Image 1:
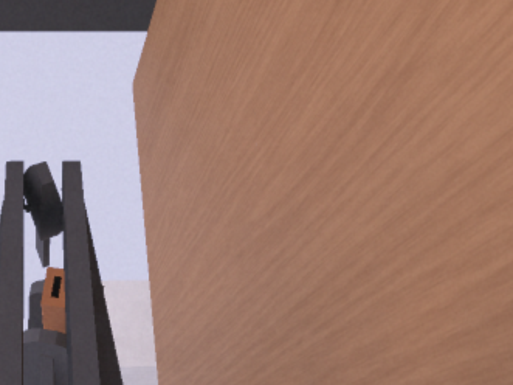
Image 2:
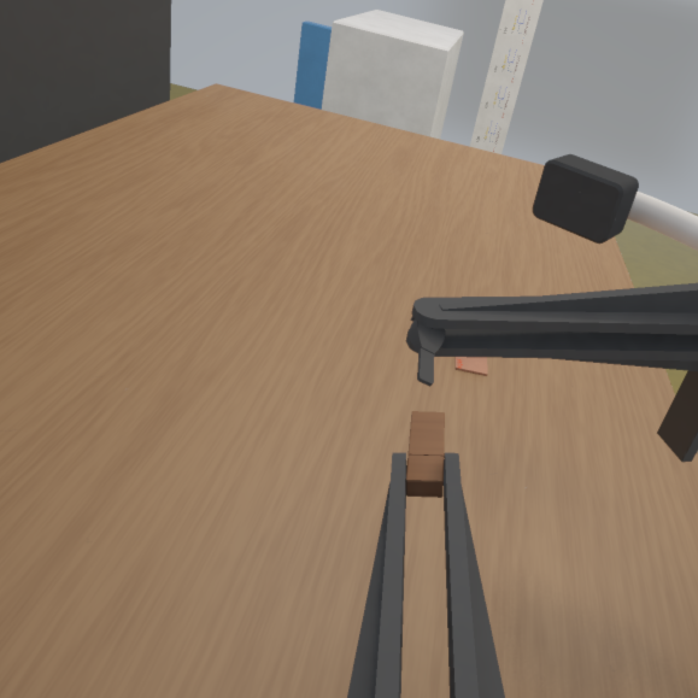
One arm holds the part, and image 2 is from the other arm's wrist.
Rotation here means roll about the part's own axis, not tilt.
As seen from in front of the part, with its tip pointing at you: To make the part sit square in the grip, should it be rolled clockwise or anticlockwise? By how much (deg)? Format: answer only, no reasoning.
Anticlockwise, 18.5°
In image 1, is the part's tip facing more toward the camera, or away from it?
Away
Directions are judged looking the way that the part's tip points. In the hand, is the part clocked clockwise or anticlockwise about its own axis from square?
Anticlockwise
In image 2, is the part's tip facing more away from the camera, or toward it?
Toward
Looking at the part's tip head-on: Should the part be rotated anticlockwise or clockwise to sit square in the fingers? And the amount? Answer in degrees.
Anticlockwise, 18.5°
